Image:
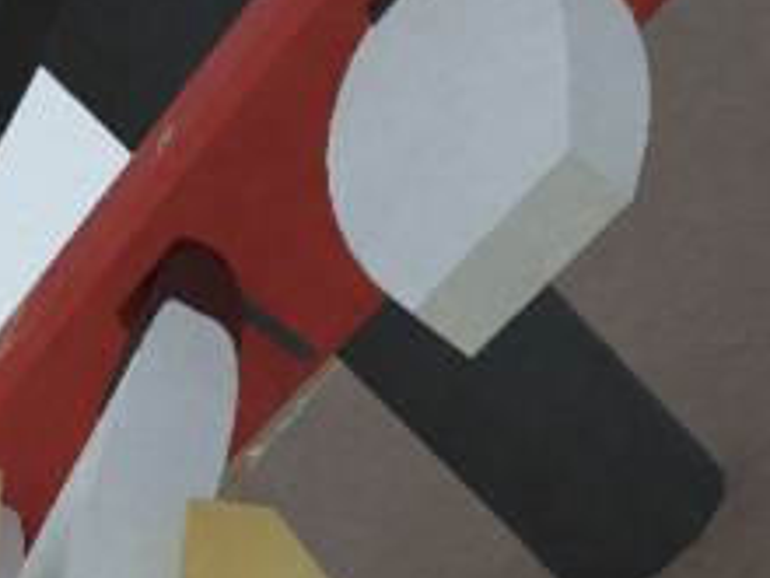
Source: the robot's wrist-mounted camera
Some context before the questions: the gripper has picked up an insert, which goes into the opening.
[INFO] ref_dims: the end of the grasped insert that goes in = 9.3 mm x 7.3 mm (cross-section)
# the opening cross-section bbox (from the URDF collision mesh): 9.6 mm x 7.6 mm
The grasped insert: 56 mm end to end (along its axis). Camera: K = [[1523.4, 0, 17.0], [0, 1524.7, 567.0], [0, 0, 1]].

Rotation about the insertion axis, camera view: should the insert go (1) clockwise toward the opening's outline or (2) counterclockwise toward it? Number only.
1
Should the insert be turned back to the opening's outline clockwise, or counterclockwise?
clockwise
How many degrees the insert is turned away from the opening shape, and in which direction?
11° counterclockwise
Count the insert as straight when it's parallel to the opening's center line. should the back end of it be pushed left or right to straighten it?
right
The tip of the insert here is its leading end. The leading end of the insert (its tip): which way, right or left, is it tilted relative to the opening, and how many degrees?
Right, 4°
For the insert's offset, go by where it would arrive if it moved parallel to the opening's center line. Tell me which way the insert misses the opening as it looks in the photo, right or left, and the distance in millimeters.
Right, 0.7 millimeters
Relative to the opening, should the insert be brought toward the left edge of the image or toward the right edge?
It should be brought toward the left edge.
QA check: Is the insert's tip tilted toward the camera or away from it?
The tip is tilted 4° away from the camera.
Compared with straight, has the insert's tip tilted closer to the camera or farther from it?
Farther from the camera.
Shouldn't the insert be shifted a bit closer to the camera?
No
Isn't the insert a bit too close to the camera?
Yes
